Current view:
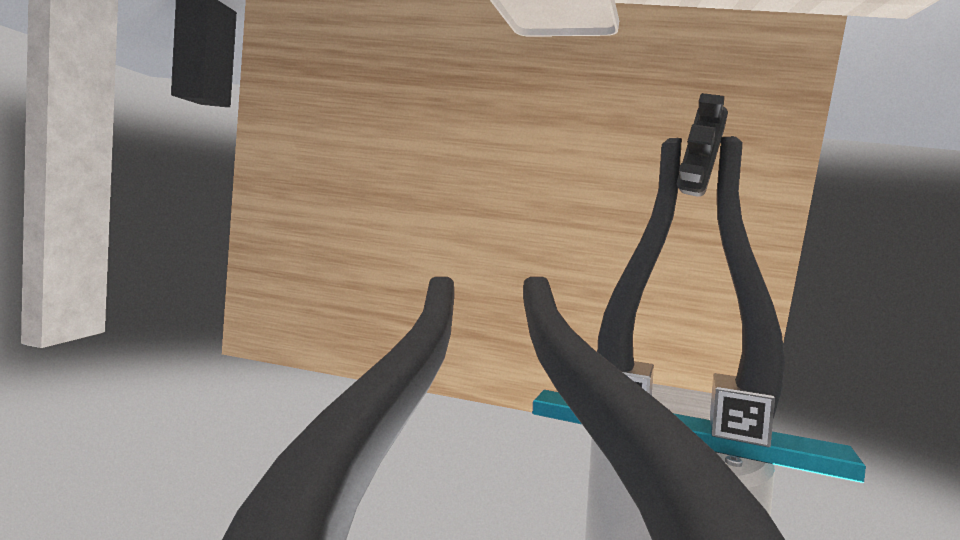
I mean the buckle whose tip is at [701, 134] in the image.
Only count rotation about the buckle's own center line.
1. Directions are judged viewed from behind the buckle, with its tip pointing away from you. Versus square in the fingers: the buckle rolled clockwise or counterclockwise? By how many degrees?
counterclockwise, 11°
